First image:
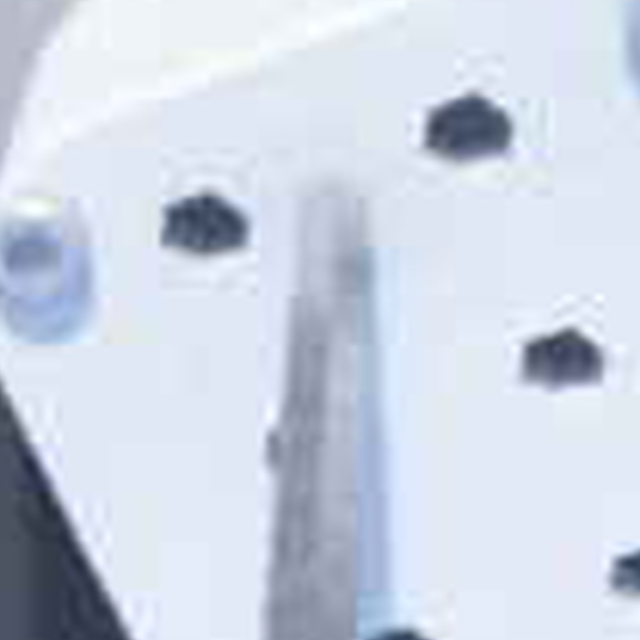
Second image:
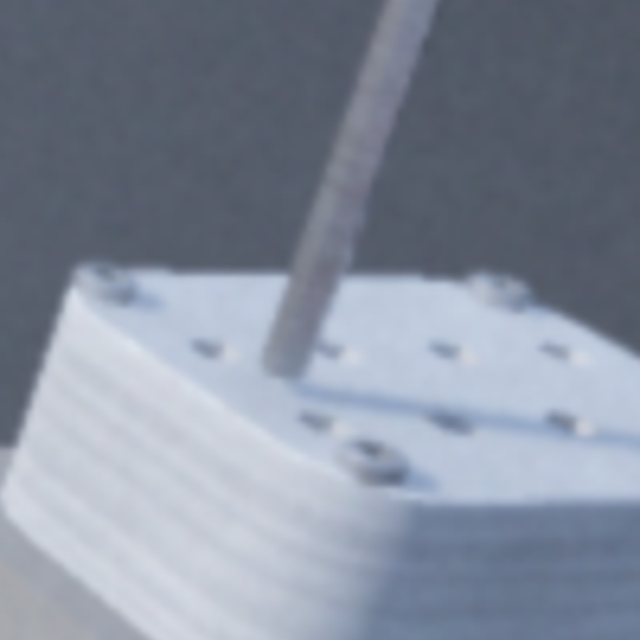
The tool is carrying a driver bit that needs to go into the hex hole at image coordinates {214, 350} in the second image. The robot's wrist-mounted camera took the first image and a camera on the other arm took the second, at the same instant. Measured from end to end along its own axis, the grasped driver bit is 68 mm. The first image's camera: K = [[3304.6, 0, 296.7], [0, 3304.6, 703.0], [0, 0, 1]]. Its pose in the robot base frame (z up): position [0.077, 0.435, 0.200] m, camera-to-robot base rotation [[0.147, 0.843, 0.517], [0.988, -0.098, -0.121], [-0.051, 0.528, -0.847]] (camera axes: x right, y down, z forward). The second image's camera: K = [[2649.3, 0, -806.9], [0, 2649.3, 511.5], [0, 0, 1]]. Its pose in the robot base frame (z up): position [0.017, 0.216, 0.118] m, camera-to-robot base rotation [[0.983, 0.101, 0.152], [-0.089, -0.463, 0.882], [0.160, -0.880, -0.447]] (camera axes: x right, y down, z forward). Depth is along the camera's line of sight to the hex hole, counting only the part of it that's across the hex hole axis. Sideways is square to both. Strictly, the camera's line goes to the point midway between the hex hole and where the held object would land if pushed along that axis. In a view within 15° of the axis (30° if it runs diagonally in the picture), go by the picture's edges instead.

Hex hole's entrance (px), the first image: [468, 138]
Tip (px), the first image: [332, 209]
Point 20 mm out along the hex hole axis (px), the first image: [465, 302]
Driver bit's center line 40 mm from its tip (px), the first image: [311, 586]
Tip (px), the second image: [281, 373]
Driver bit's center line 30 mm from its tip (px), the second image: [400, 44]
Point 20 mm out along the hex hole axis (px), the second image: [290, 142]
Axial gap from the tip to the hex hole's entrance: 1.4 mm
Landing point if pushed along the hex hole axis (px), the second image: [275, 388]
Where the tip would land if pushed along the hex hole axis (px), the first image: [333, 198]

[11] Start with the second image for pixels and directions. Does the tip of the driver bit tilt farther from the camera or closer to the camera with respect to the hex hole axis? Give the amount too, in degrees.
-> Closer, 1°

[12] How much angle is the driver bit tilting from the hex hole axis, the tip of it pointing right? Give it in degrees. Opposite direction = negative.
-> 1

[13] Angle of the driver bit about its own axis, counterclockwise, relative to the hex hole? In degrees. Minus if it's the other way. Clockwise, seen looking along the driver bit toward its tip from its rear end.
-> 0

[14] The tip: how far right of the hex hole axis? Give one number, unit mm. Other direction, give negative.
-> 6.0

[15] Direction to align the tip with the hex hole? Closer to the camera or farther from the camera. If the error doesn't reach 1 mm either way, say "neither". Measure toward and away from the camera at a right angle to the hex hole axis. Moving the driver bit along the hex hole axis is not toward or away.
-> Farther

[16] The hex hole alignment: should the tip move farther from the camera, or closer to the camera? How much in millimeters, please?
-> Farther, 5.0 mm

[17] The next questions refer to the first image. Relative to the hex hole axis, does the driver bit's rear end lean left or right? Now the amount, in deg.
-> Right, 1°
